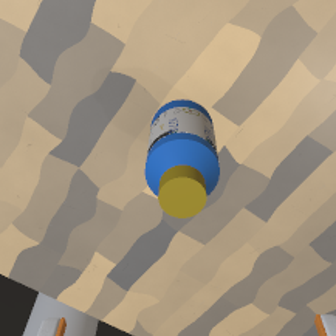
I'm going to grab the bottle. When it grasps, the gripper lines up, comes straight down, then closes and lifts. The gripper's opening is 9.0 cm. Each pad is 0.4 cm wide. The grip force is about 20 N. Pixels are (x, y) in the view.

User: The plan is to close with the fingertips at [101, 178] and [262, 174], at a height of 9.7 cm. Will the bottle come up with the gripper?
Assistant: No.
